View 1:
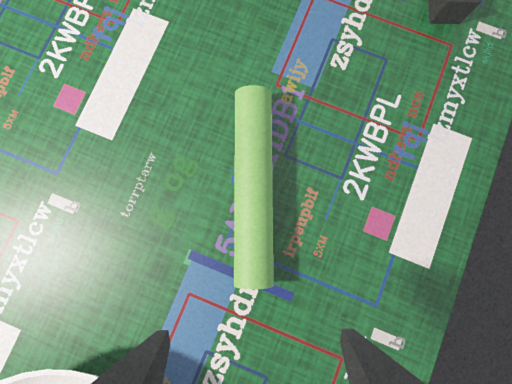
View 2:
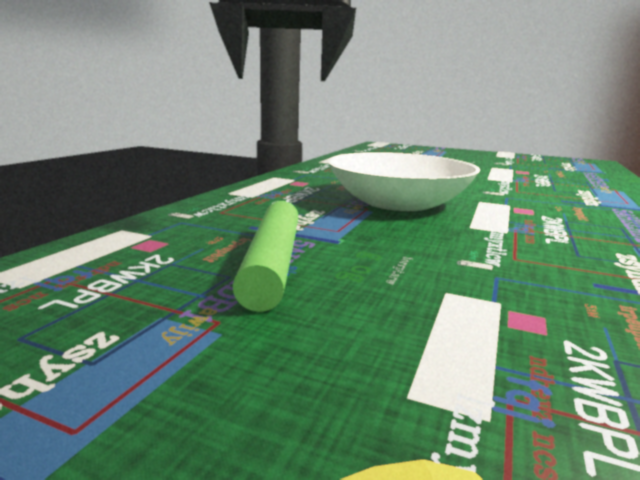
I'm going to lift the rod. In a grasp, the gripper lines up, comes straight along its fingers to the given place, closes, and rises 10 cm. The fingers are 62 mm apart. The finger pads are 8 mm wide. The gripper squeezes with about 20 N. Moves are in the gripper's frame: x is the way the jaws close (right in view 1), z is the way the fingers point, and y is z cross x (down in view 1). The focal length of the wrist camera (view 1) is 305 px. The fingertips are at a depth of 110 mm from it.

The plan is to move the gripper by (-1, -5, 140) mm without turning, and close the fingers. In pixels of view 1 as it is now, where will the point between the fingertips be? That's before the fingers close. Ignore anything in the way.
(252, 182)

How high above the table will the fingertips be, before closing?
11 mm

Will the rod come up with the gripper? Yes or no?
Yes

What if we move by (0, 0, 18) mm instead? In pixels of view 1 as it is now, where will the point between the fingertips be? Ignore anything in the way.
(255, 300)

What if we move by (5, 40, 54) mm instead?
(263, 309)

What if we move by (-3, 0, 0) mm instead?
(247, 335)

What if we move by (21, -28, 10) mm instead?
(314, 255)

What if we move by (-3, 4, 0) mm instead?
(248, 344)
